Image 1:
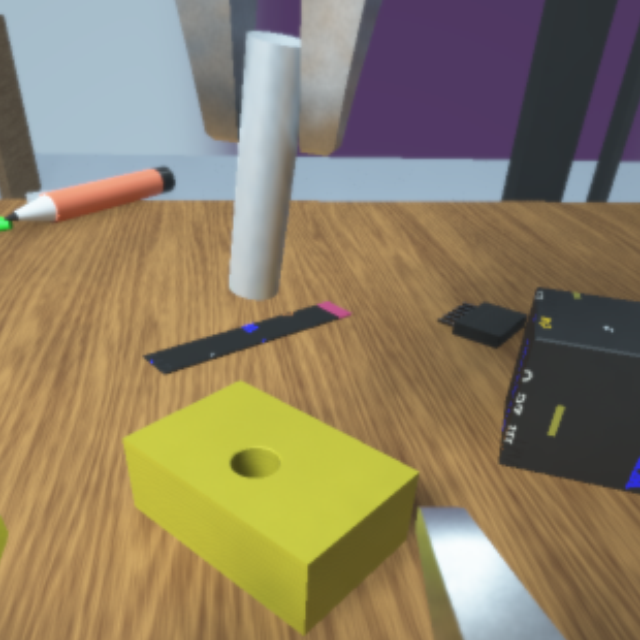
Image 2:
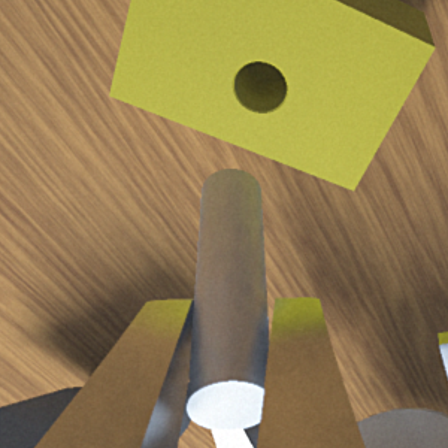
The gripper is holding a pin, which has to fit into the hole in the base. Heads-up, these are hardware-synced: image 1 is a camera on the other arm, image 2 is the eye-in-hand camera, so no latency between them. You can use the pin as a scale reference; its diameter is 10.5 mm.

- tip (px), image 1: (253, 287)
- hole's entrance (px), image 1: (255, 461)
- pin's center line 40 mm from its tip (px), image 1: (276, 66)
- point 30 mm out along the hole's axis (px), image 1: (253, 356)
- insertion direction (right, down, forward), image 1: [-0.04, 0.80, 0.60]
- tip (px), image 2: (231, 192)
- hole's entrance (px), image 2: (260, 87)
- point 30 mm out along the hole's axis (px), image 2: (243, 151)
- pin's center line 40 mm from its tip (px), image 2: (230, 381)
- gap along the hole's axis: 45.8 mm
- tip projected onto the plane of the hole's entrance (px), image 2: (260, 84)
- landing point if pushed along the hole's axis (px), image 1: (257, 459)

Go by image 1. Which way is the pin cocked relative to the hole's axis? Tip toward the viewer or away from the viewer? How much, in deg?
away, 6 degrees

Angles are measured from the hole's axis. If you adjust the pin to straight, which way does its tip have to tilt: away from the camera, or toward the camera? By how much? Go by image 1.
Toward the camera, 6 degrees

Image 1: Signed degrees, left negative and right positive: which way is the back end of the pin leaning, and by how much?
+6°

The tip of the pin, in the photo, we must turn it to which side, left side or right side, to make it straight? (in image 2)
right

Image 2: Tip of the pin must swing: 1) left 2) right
2
